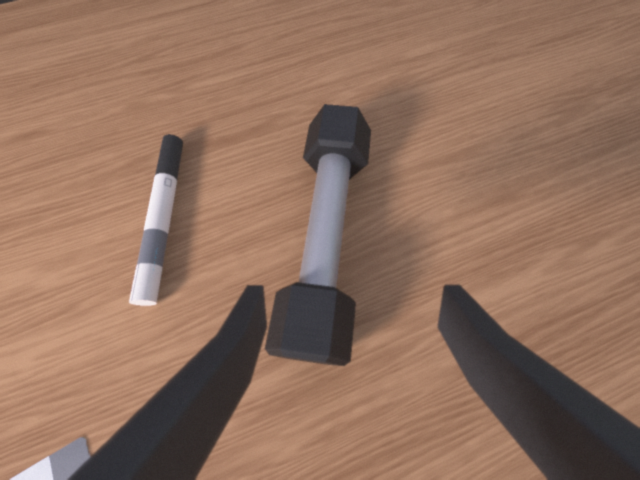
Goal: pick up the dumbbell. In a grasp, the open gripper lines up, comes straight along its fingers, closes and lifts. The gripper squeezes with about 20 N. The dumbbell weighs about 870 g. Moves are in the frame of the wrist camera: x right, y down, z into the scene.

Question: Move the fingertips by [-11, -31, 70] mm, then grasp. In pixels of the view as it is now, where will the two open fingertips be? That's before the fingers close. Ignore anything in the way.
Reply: [268, 232] and [377, 231]

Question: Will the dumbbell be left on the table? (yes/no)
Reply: yes

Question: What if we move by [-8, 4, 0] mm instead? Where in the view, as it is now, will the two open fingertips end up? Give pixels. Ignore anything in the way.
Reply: [245, 317] and [419, 317]
